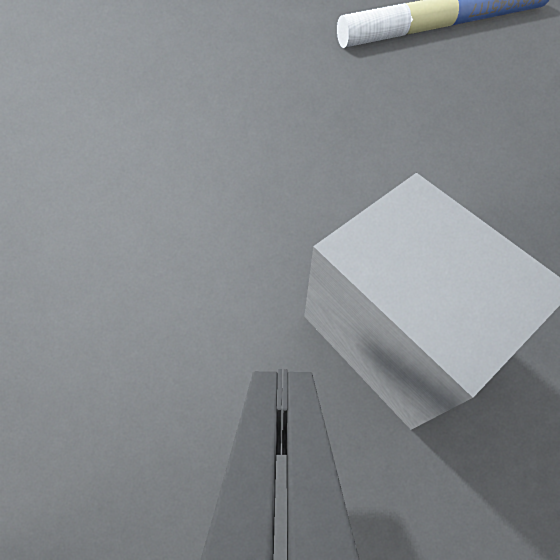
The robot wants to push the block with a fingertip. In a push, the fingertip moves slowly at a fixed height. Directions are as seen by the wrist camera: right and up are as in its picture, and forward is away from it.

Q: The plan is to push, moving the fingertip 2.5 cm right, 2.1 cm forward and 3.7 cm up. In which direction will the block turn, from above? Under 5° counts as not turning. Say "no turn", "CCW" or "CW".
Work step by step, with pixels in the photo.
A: The push goes from [282, 390] to [362, 251].
In the photo, it goes mostly up.
The center of mass is at [413, 305]. Projected to the push's height, it's at [426, 287].
The push's line passes left of the center of mass.
Pushing up, left of the center of mass, turns it clockwise.
Answer: CW

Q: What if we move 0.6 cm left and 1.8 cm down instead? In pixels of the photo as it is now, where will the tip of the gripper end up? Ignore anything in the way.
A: [257, 462]

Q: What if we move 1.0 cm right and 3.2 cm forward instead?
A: [311, 363]

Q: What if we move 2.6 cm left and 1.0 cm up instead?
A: [178, 350]

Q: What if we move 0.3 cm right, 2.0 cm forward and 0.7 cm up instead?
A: [292, 348]

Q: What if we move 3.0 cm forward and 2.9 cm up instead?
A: [281, 276]
